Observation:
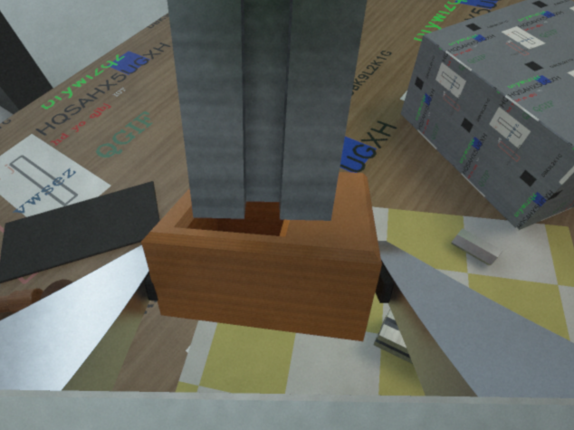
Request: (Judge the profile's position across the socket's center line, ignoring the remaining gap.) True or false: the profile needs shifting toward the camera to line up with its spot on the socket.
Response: False

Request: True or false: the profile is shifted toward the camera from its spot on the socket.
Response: True

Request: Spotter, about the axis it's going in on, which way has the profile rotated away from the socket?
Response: Counterclockwise

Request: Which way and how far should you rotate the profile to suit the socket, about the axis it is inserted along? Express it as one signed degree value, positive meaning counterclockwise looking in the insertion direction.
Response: -10°

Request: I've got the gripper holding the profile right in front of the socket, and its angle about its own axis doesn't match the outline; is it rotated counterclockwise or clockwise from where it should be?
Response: It's rotated 10° counterclockwise from where it should be.

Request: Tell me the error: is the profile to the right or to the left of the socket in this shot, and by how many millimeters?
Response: To the right, 4.3 millimeters

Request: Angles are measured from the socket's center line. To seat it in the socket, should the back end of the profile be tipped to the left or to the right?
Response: left

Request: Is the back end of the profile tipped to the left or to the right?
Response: right

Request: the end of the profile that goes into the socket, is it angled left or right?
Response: left
